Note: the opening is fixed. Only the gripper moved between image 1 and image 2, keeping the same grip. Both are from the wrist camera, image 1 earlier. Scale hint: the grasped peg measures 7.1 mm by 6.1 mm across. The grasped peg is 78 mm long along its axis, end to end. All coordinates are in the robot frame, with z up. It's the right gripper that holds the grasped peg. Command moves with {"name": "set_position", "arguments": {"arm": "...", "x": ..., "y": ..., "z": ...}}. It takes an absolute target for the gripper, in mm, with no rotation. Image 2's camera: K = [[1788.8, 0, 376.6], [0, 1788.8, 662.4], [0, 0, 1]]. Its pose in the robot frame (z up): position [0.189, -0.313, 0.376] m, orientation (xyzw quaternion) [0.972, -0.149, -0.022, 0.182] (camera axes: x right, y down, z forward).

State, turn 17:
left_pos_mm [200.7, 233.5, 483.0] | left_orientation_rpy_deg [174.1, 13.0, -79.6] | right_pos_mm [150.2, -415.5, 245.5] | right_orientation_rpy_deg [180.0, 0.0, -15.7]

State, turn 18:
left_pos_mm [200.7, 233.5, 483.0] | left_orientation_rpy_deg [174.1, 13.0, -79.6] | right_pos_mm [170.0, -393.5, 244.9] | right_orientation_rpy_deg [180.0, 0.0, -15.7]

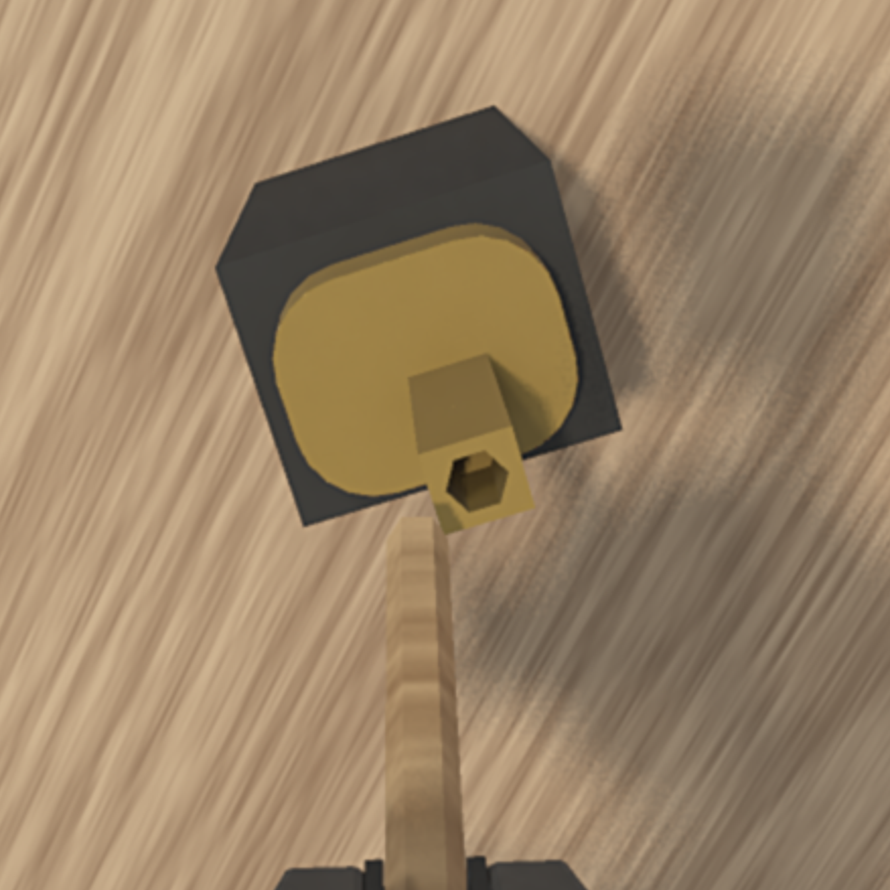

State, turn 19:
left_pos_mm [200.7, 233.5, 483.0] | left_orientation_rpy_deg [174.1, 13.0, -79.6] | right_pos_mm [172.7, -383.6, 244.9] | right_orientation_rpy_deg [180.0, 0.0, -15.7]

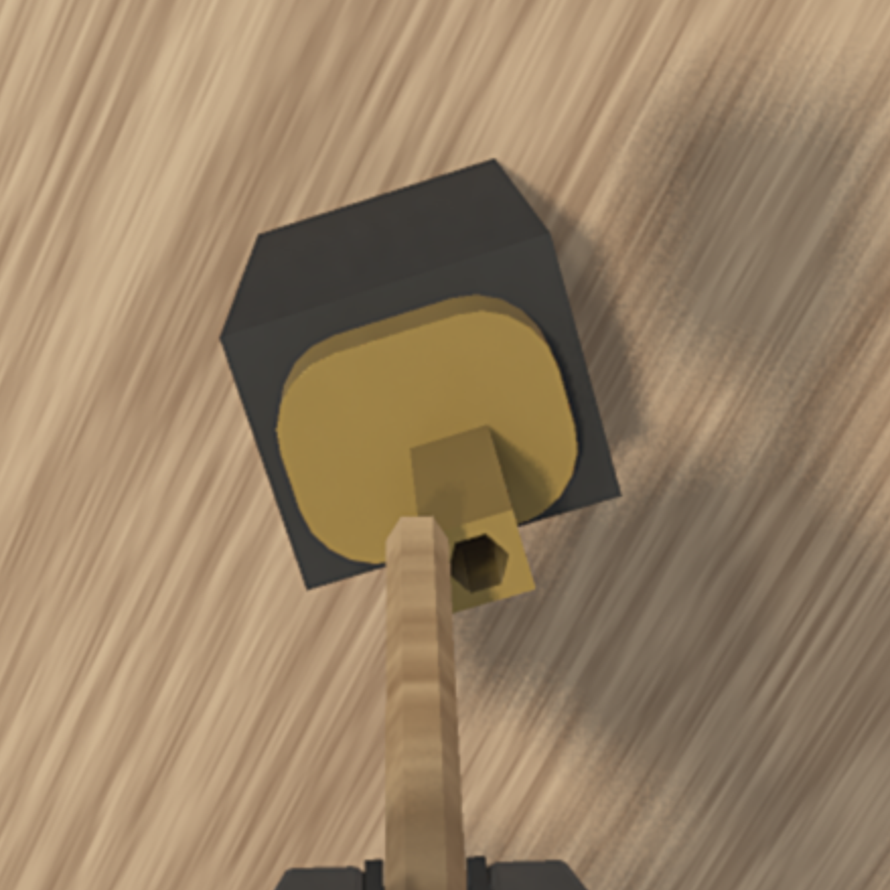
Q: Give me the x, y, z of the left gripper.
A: [200.7, 233.5, 483.0]
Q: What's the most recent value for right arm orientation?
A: [180.0, 0.0, -15.7]
